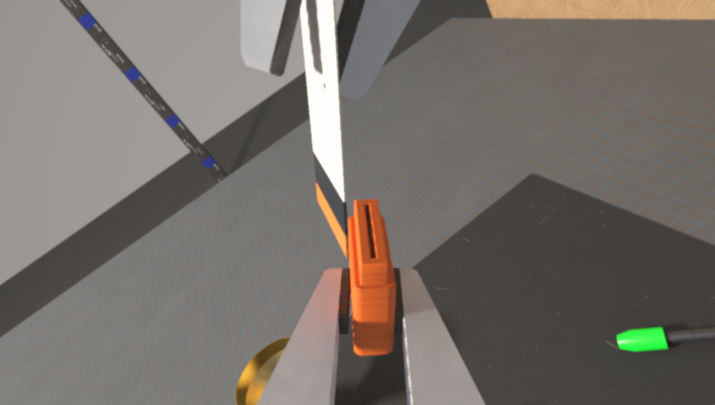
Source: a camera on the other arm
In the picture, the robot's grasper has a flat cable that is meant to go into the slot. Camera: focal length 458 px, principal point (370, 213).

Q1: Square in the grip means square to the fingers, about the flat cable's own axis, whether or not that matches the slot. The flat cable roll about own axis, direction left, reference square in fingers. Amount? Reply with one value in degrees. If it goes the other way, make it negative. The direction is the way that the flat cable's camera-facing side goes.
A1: -12
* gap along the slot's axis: 10.3 mm
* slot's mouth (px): (369, 228)
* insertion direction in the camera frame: [0.00, 0.83, 0.56]
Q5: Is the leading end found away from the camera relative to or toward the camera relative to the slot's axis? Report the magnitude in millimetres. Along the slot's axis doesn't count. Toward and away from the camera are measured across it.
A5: toward, 13.4 mm
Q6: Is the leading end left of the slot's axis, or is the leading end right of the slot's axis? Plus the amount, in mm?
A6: left, 7.0 mm
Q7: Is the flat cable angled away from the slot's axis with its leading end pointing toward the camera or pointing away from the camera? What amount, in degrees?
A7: toward, 1 degree
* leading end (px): (332, 226)
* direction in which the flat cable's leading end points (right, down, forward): [0.02, 0.84, 0.54]
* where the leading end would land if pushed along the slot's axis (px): (334, 272)
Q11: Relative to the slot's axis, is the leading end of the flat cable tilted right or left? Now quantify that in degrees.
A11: right, 1 degree
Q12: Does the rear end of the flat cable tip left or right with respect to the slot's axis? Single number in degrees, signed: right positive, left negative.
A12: -1
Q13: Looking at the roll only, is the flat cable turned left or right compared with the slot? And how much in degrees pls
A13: right, 15 degrees
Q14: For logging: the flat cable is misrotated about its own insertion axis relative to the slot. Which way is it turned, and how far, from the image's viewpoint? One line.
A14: counterclockwise 15 degrees
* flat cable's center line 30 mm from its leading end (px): (317, 40)
